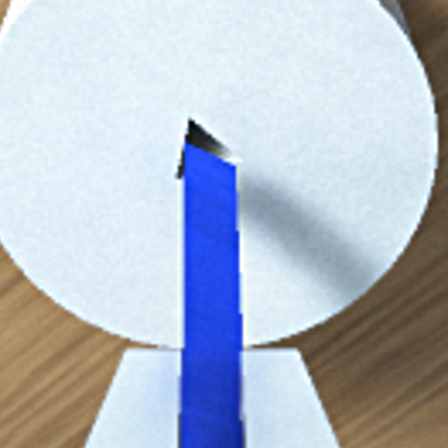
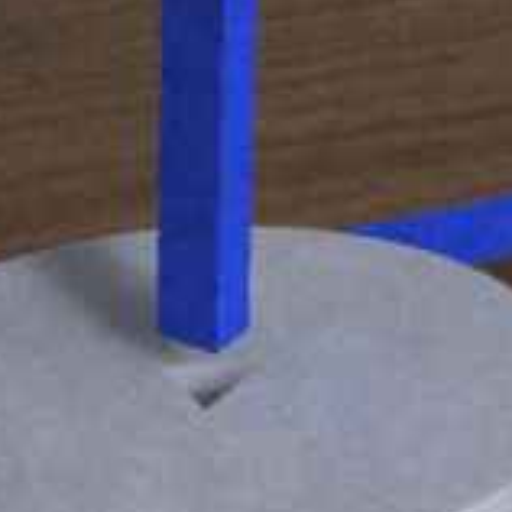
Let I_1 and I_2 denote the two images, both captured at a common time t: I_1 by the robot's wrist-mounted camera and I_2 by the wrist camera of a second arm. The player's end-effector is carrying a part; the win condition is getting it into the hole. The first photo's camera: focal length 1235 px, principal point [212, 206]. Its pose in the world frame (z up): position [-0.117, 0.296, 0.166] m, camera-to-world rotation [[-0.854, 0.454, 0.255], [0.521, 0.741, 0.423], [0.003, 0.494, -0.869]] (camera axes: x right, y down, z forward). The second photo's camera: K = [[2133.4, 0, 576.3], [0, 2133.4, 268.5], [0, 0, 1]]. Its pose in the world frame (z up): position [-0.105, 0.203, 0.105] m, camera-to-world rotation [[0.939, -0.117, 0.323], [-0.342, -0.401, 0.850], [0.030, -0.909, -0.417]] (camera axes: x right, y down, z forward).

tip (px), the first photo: [201, 164]
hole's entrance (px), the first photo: [202, 152]
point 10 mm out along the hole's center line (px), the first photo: [202, 190]
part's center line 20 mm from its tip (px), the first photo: [202, 273]
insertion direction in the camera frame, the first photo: [0.00, -0.49, 0.87]
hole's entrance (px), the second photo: [208, 378]
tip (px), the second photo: [207, 341]
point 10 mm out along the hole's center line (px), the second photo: [203, 267]
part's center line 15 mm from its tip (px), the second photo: [210, 159]
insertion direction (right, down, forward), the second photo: [-0.03, 0.91, 0.42]
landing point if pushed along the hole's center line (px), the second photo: [209, 379]
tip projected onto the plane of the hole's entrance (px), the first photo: [201, 151]
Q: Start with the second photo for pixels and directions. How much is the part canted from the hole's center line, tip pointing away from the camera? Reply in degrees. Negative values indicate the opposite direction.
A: -10
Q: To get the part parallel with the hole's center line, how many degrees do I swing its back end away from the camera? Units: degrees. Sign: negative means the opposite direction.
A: -10
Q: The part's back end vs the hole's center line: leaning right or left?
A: right
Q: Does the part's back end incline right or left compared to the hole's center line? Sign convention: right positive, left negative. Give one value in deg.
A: 4
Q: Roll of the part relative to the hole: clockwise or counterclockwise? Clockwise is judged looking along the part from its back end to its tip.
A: counterclockwise
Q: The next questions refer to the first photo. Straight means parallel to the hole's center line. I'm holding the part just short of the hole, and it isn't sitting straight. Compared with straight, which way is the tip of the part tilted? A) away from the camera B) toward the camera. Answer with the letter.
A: B
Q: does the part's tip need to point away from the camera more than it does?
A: yes
